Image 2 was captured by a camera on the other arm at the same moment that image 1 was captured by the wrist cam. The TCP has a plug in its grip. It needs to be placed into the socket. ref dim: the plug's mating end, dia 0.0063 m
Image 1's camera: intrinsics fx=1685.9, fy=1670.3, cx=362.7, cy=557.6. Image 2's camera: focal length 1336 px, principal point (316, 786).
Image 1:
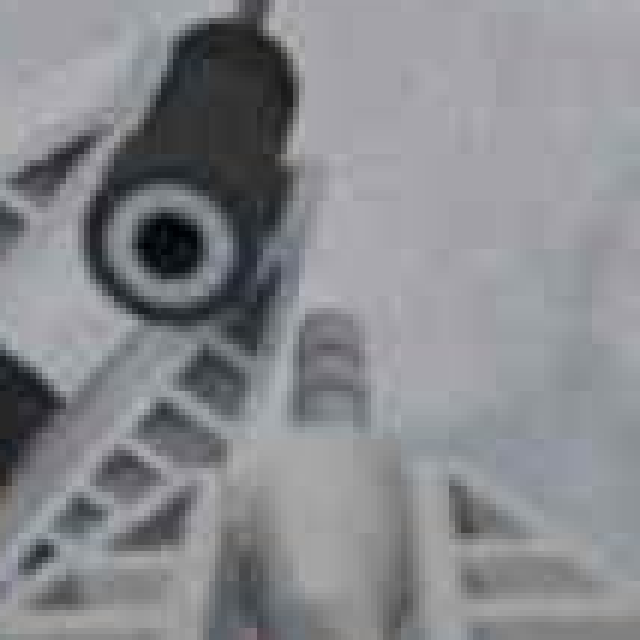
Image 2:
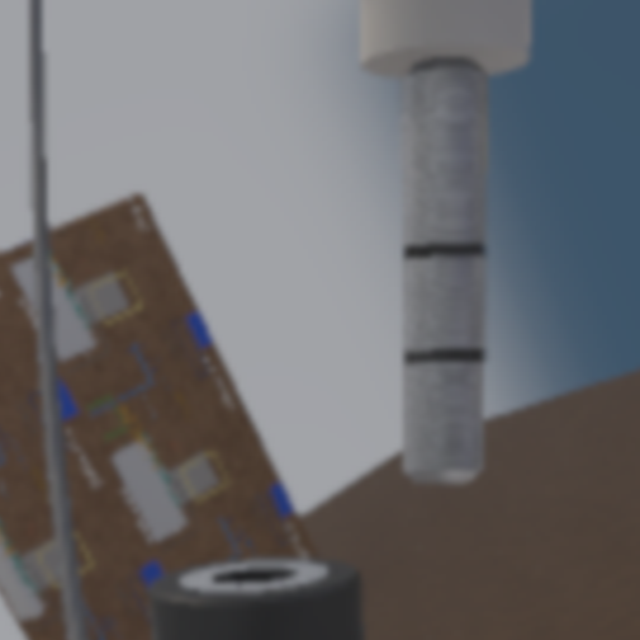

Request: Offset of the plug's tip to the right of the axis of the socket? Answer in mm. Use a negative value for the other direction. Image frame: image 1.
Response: 16.0
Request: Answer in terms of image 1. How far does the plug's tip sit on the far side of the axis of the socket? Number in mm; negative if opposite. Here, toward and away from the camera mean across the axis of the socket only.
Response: 2.0
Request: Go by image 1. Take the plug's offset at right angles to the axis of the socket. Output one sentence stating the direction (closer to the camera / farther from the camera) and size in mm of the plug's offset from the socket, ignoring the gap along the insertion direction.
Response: The plug is 2.0 mm farther from the camera.
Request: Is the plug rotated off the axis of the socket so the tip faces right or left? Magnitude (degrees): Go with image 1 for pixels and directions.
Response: 3° left
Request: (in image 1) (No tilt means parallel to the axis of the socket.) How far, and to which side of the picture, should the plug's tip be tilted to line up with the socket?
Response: 3° to the right
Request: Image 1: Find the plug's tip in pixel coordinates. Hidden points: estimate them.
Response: (329, 335)
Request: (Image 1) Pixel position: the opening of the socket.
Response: (170, 246)
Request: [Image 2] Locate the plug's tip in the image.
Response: (443, 480)
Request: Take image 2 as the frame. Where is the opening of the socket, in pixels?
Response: (254, 576)
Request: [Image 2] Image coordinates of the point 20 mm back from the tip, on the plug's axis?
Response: (444, 210)
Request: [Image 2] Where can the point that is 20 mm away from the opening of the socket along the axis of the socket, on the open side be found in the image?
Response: (233, 306)
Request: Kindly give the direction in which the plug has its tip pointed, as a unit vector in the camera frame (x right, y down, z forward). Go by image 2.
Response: [0.03, 0.95, 0.30]
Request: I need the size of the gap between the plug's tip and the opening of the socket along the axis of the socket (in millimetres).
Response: 5.9
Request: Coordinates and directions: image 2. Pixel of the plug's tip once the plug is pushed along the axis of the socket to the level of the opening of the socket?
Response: (445, 553)
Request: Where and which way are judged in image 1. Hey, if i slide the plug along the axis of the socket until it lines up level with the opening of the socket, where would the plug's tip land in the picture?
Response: (333, 309)
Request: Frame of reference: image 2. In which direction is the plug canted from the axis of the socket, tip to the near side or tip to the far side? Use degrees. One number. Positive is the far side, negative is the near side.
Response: -2
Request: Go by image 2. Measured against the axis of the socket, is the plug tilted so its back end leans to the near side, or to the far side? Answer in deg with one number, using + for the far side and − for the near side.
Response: 2
